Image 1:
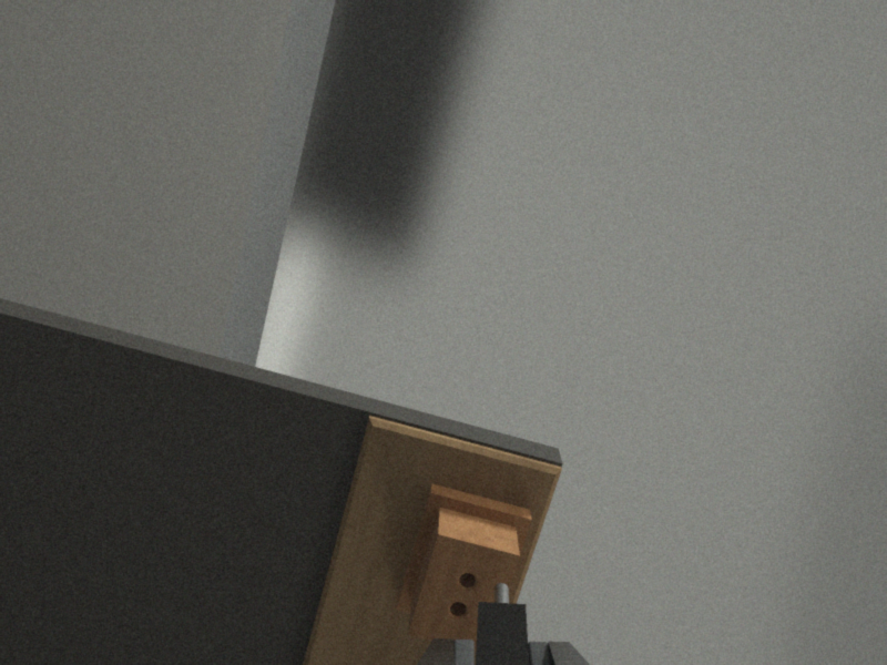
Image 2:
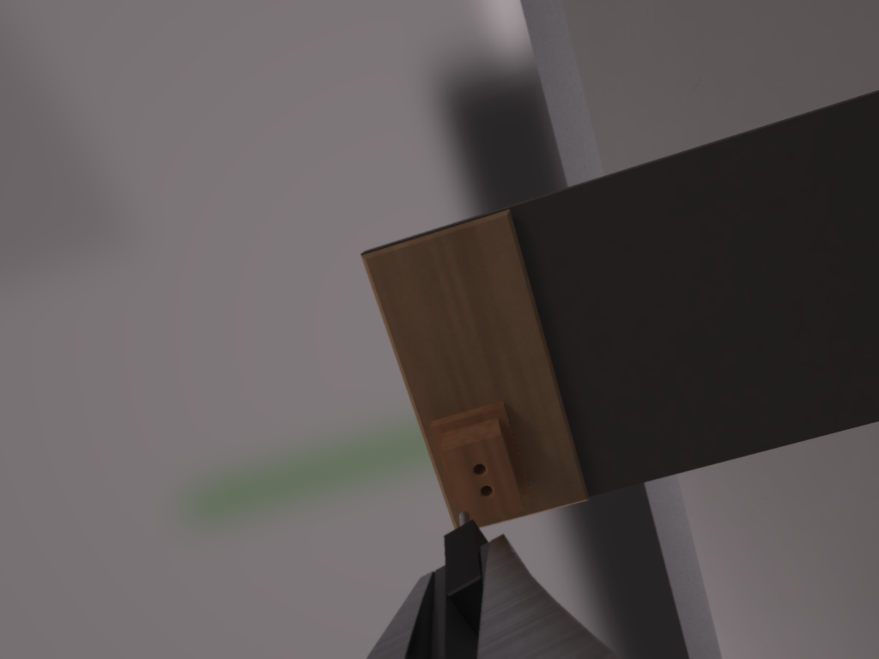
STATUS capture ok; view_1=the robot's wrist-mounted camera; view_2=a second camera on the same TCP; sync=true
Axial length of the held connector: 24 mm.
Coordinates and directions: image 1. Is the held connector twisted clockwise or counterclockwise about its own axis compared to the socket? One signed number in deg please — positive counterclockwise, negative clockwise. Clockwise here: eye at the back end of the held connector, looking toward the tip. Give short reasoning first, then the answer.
Across its tip, its midline runs from (493, 605) to (507, 606)
Matched to the socket, that would run from (494, 603) to (507, 607)
So it's rolled about 15° counterclockwise
So: 15
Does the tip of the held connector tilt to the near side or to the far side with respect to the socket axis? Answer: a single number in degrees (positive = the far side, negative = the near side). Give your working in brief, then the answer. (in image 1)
Tip at (500, 605)
10 mm back along its center line: (500, 650)
If it were straight, that would be at (504, 651)
The difference has a component of 0.4 px to the near side
At about 6.84 px/mm, that's 0.4 / 6.84 = 0.1 mm
Its back end leans asin(0.1 / 10) = 1° that way, so its tip points to the far side
So: 1
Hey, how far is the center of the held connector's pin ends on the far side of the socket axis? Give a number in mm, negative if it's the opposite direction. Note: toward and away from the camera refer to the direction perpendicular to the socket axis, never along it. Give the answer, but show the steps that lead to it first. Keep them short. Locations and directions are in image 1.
Image 1: tip at (500, 605), socket at (462, 595)
Image 2: tip at (471, 526), socket at (483, 481)
Let g be the gap along the axis, d the offset away from image 1's camera, and s the offset to the right in image 1
s ≈ 5.4 mm
In image 1 it looks 1.3 mm out along the axis: 0.54 g + 0.84 d - 0.03 s = 1.3
In image 2 it looks 8.2 mm out along the axis: 0.49 g - 0.76 d + 0.42 s = 8.2
Solving: g = 7.4 mm, d = -3.0 mm
So: -3.0
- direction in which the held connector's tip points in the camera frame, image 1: [0.07, -0.24, 0.97]
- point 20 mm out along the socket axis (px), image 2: (489, 540)
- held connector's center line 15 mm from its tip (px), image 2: (477, 575)
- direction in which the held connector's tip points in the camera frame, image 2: [-0.02, -0.22, 0.98]
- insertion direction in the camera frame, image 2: [0.02, -0.24, 0.97]
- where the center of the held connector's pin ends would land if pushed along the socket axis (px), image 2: (470, 505)
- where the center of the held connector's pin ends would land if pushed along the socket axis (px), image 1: (498, 576)
